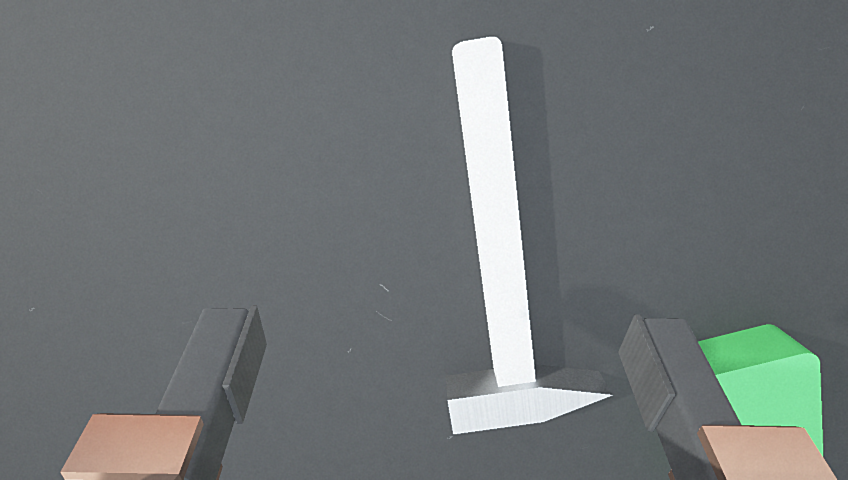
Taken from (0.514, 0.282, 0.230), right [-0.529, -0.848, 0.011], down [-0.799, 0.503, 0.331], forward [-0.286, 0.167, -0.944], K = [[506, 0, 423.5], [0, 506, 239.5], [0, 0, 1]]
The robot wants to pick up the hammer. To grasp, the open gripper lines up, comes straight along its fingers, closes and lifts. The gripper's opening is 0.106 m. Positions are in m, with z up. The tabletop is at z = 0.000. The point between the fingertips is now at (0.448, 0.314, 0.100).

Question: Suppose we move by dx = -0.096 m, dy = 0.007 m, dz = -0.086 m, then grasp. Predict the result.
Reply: It's held firmly, and lifts cleanly.

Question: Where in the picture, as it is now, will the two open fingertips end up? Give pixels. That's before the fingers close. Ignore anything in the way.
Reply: (418, 391) and (625, 395)

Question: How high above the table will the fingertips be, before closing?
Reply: 0.014 m

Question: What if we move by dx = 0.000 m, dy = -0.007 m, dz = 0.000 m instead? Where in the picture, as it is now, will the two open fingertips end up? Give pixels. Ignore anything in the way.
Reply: (280, 314) and (646, 322)

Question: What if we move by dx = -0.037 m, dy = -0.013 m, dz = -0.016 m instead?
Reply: (376, 367) and (688, 373)
